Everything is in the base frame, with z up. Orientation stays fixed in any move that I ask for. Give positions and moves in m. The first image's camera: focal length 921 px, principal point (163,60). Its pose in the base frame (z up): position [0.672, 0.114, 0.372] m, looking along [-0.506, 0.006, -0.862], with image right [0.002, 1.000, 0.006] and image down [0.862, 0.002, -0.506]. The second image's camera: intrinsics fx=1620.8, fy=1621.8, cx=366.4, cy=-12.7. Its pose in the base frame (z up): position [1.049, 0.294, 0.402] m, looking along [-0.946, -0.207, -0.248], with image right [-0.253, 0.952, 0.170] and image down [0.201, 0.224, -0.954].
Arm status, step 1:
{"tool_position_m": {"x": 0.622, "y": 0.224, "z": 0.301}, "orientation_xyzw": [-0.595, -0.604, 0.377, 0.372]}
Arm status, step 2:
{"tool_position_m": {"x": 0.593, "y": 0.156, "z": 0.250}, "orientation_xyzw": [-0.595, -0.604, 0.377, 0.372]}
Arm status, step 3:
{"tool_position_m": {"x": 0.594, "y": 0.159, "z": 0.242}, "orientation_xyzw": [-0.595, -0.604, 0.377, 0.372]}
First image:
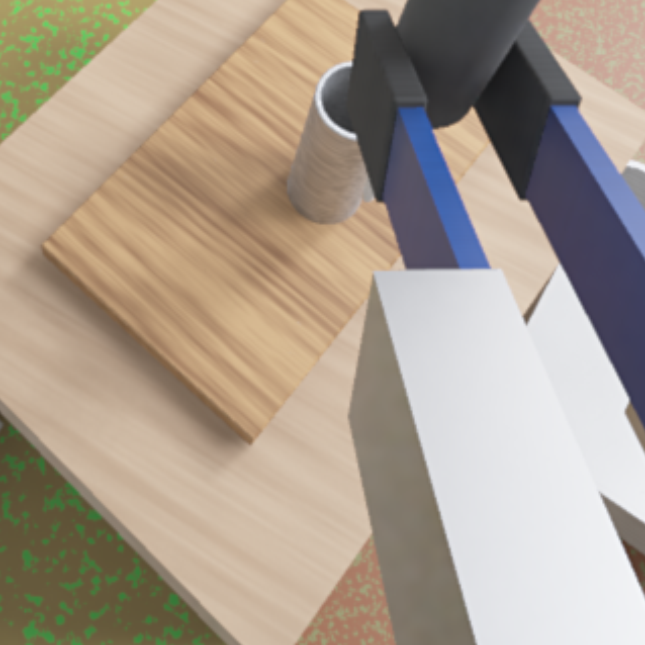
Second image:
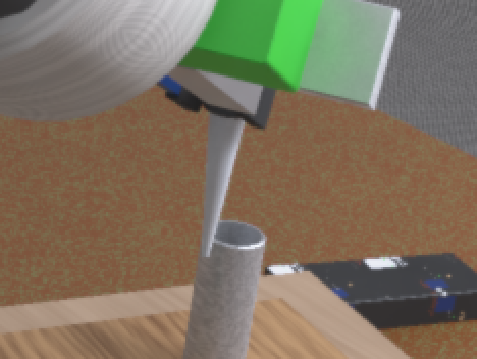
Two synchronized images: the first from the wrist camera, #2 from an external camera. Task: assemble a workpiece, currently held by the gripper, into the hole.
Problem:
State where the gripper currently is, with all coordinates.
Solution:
{"x": 0.594, "y": 0.159, "z": 0.242}
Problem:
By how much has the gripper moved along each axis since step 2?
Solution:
{"x": 0.001, "y": 0.003, "z": -0.008}
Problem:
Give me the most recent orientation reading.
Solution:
[-0.595, -0.604, 0.377, 0.372]
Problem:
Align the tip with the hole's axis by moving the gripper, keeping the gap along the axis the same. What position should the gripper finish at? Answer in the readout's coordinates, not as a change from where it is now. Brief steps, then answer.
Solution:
Now at {"x": 0.594, "y": 0.159, "z": 0.242}
Move by {"x": -0.024, "y": 0.001, "z": 0.000}
x: 0.594 - 0.024 = 0.570
y: 0.159 + 0.001 = 0.160
z: 0.242 + 0.000 = 0.242
So: {"x": 0.570, "y": 0.160, "z": 0.242}
